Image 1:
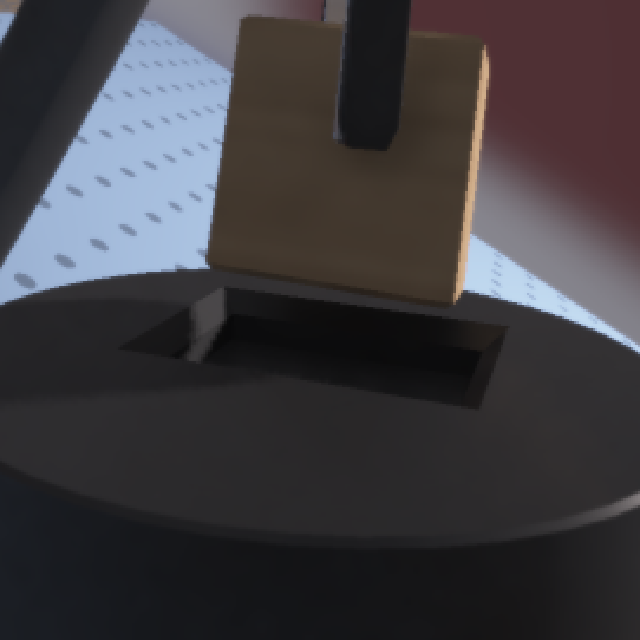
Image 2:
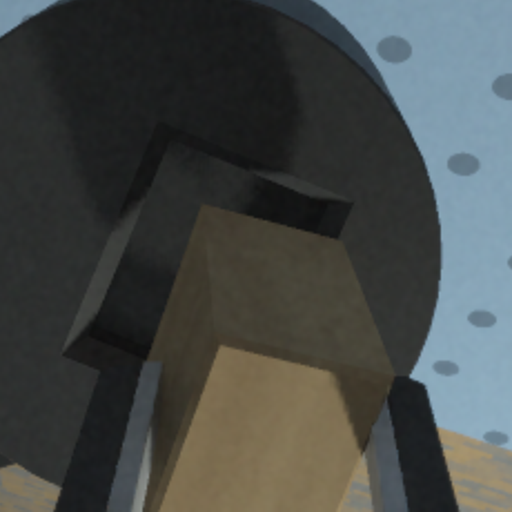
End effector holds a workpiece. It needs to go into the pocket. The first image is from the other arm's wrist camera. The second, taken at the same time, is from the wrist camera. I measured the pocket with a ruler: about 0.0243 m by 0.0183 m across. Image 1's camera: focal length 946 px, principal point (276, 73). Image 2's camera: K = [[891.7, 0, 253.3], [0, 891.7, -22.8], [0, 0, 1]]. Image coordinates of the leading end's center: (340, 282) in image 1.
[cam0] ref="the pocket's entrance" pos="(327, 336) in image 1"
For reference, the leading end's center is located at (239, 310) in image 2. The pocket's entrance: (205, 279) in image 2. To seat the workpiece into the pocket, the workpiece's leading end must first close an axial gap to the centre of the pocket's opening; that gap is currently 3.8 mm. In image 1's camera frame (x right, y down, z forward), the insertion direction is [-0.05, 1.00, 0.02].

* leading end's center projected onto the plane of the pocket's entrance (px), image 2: (240, 292)
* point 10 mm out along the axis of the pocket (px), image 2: (197, 327)
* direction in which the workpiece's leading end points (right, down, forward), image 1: [-0.14, 0.98, -0.11]
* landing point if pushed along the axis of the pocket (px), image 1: (338, 324)
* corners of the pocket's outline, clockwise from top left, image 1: (150, 345), (234, 293), (484, 329), (454, 395)
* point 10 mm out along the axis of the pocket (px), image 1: (333, 220)
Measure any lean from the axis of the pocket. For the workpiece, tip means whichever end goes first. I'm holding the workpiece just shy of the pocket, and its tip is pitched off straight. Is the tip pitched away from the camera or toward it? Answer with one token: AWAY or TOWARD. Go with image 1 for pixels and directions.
TOWARD
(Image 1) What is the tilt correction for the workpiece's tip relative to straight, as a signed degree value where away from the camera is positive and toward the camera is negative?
+8°
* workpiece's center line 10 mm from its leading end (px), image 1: (354, 171)
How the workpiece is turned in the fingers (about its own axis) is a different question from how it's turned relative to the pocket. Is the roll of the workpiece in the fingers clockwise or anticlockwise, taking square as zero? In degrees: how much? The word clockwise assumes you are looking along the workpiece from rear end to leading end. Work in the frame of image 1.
clockwise, 18°
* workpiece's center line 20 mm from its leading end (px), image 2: (260, 453)
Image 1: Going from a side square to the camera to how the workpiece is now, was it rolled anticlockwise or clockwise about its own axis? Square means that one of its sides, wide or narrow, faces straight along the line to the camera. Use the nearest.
clockwise
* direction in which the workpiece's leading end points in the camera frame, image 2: [-0.10, -0.22, 0.97]
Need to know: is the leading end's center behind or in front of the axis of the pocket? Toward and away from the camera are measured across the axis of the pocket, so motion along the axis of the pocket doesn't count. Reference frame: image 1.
behind
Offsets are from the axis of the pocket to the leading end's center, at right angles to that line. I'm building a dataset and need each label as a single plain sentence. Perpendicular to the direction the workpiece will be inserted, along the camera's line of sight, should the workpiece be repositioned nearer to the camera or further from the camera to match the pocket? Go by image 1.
It should be repositioned nearer to the camera.
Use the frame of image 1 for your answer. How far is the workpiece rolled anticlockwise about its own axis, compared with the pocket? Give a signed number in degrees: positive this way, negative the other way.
+4
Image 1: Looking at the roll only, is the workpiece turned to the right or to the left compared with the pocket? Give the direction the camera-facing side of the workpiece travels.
right
